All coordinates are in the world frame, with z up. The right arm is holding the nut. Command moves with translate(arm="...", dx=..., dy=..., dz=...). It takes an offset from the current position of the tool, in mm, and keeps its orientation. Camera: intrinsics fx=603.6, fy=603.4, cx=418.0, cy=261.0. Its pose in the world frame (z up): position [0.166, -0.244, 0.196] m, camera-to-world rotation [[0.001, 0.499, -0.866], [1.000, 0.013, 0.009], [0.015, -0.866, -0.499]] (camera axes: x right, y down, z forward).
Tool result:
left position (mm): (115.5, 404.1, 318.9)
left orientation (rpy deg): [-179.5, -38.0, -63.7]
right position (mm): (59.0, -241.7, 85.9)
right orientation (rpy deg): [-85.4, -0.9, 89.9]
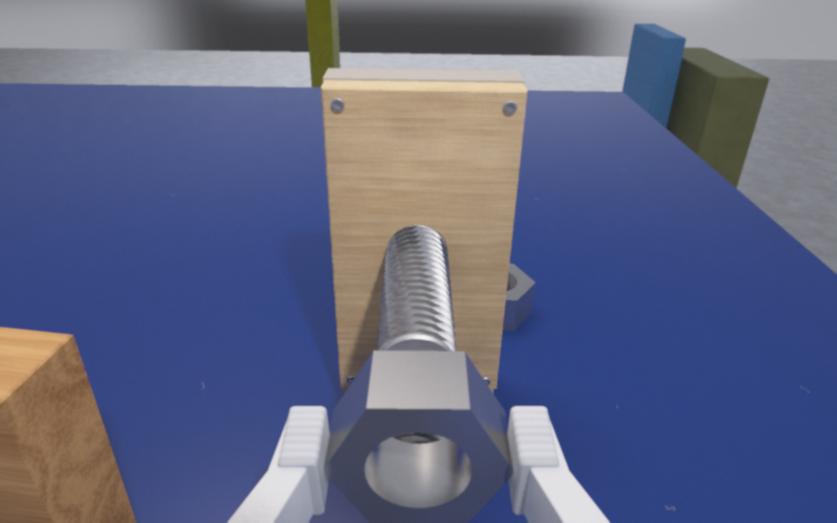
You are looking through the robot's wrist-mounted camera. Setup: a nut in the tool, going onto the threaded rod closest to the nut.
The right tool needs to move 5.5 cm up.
translate(arm="right", dx=0.0, dy=0.0, dz=55.0)
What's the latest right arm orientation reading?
[-85.4, -0.9, 89.9]
